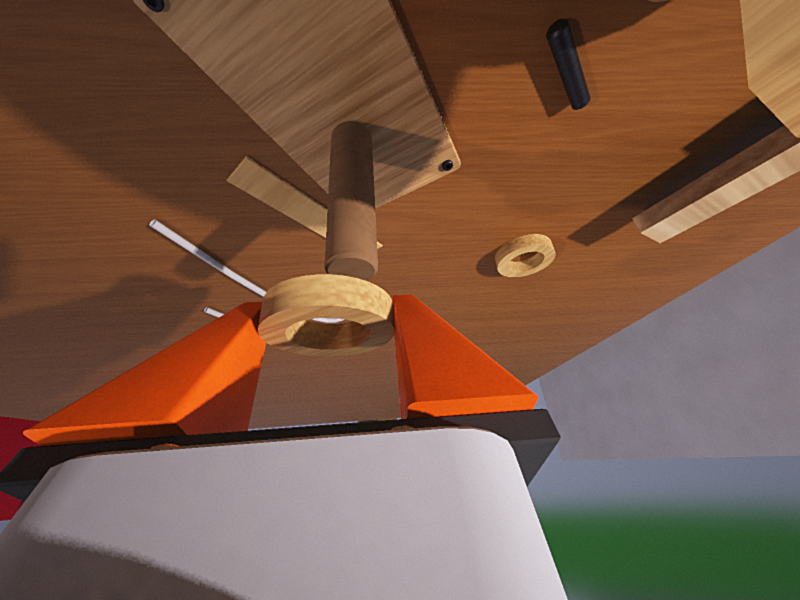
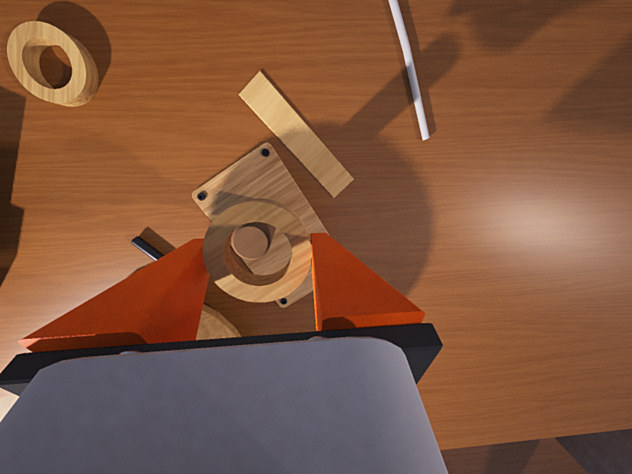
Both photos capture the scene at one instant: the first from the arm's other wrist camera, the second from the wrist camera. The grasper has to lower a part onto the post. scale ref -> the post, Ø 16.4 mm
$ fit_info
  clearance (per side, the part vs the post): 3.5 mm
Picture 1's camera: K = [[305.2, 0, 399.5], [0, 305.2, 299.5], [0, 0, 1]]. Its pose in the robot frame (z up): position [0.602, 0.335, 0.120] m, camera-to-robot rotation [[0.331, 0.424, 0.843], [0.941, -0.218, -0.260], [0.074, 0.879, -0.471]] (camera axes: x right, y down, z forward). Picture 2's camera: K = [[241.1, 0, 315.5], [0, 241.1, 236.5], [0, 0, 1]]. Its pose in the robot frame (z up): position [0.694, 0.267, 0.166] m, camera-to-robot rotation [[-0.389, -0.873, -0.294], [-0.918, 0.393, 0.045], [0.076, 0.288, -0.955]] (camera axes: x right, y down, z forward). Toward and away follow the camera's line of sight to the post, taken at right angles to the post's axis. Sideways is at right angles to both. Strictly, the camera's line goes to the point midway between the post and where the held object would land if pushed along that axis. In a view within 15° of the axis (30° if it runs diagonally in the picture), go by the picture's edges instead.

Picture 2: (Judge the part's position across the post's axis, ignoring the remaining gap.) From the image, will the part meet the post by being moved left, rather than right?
Yes
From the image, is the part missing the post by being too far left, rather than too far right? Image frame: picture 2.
No
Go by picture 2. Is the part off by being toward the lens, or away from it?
Toward the lens, 4.7 mm.
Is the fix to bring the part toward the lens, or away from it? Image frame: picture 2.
Away from the lens, 4.7 mm.
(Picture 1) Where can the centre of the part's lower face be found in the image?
x=330, y=307
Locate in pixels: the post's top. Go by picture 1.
x=351, y=271
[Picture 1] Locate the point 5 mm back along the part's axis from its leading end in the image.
x=329, y=323
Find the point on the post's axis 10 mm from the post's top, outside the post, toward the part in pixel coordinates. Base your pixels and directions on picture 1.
x=351, y=300
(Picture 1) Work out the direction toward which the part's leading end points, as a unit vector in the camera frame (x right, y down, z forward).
[-0.07, -0.88, 0.47]
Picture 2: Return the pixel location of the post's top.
x=250, y=242
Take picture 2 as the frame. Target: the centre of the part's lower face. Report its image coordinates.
x=261, y=246
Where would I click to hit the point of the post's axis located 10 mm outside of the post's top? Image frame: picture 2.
x=245, y=250
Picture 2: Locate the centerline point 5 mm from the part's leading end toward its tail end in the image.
x=259, y=251
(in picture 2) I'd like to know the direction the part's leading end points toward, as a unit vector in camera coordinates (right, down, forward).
[-0.08, -0.29, 0.95]
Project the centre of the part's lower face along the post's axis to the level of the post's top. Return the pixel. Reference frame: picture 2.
x=265, y=238
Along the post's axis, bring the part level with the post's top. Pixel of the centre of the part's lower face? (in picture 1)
x=331, y=275
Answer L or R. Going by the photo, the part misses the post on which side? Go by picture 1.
L
